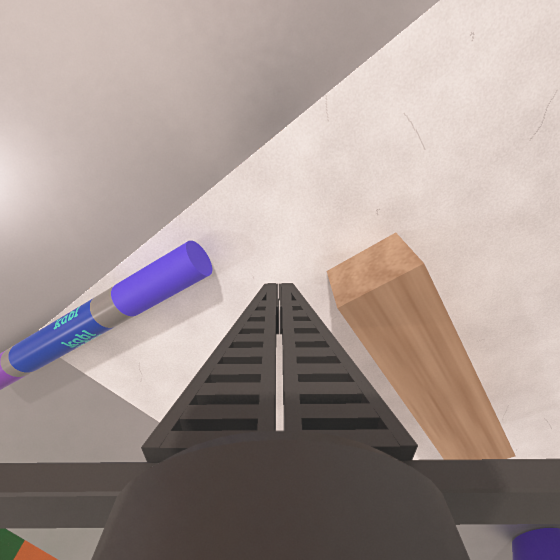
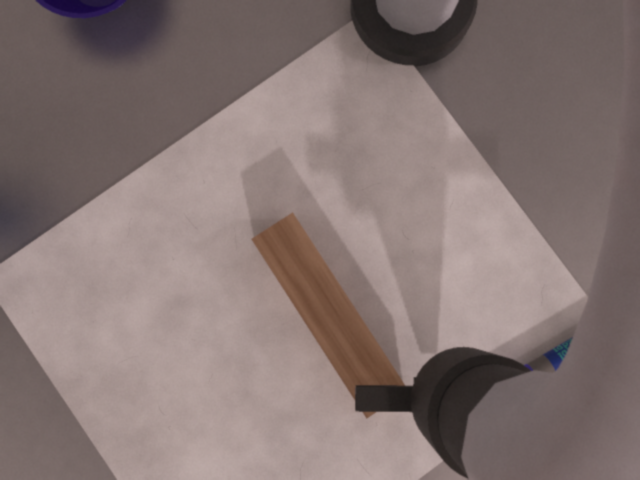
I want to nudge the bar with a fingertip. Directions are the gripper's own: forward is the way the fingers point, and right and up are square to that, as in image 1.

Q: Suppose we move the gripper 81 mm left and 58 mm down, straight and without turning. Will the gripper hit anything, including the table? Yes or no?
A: No
